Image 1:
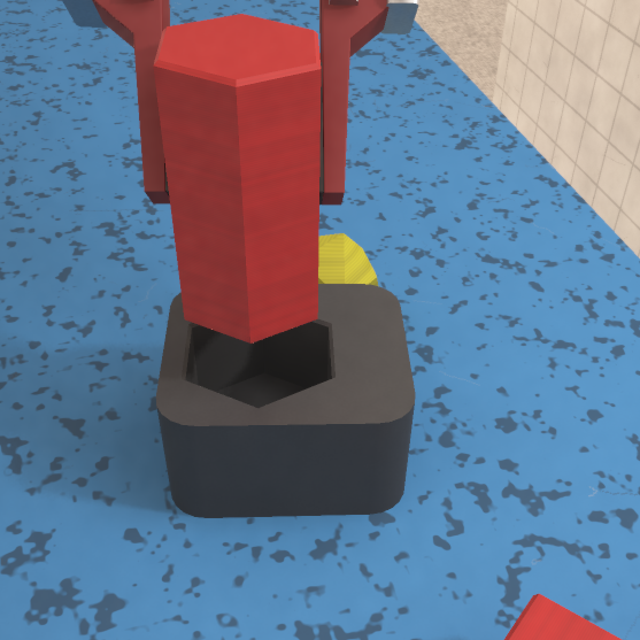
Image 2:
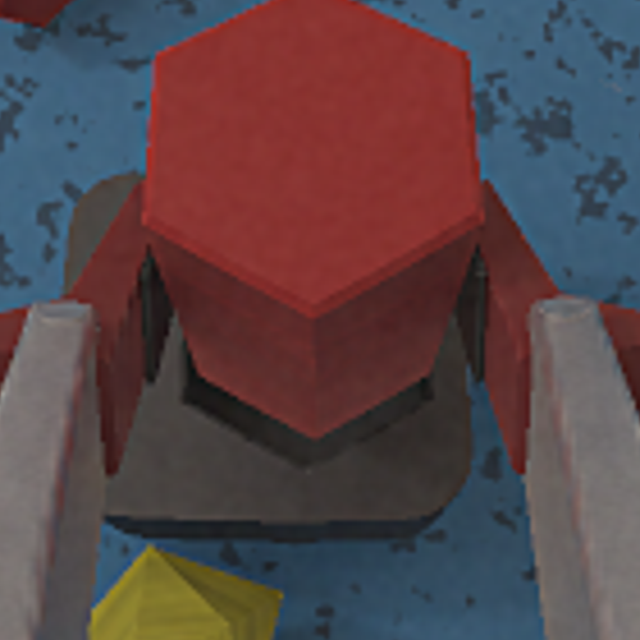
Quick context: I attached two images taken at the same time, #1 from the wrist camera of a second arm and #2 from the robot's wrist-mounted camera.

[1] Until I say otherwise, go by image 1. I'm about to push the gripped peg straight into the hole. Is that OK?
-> Yes. It's lined up and straight, so guide it straight in.
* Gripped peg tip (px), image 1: (252, 299)
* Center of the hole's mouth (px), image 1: (259, 350)
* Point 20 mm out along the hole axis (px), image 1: (257, 294)
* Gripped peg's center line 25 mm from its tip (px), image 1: (248, 221)
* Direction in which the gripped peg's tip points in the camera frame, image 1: [-0.05, 0.72, 0.69]
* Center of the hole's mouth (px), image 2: (306, 335)
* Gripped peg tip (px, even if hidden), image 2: (313, 317)
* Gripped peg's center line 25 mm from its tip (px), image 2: (313, 268)
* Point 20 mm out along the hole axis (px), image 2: (305, 302)
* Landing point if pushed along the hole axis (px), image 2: (314, 344)
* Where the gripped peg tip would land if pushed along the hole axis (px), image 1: (255, 346)
